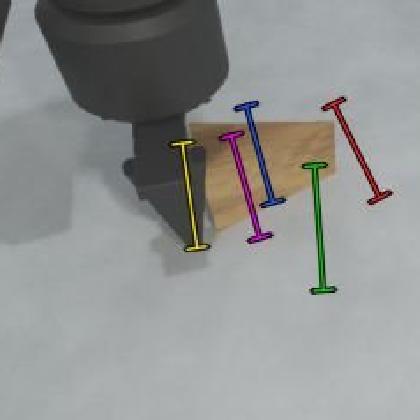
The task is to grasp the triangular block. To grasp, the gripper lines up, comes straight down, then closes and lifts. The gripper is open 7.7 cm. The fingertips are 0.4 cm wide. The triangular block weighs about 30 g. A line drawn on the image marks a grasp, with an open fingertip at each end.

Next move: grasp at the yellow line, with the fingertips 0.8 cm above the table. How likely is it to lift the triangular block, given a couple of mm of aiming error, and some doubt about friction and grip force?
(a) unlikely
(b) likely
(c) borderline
a
